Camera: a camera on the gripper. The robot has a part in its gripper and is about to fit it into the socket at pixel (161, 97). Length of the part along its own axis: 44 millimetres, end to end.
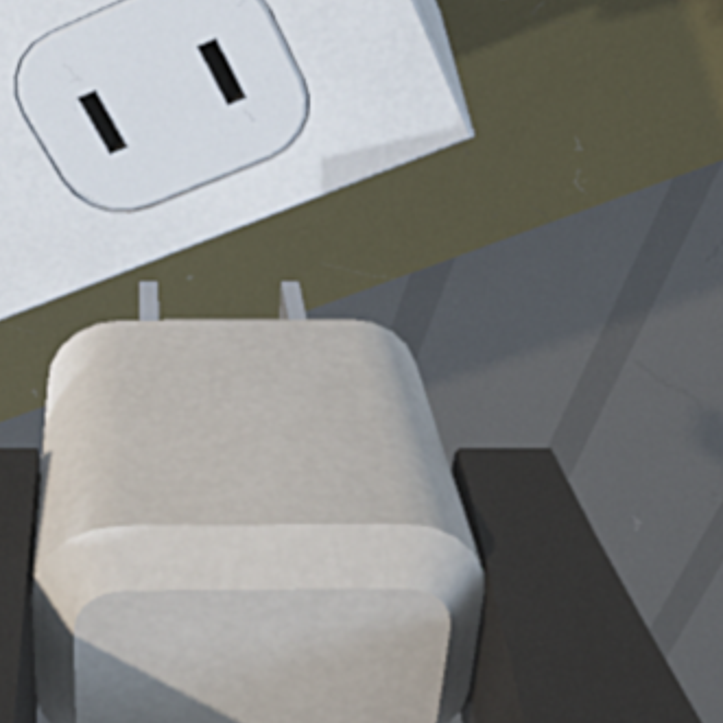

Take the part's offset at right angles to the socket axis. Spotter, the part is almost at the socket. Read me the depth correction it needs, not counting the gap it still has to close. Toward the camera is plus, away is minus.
+13.3 mm
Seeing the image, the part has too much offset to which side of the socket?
The right
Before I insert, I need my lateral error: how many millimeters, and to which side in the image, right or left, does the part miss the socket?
6.8 mm, right
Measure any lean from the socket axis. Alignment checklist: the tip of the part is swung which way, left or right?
left
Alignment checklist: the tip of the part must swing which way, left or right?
right
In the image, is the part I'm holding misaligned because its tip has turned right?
No
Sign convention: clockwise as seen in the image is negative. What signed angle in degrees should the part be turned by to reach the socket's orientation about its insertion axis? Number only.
27
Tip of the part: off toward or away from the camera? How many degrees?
Away, 3°
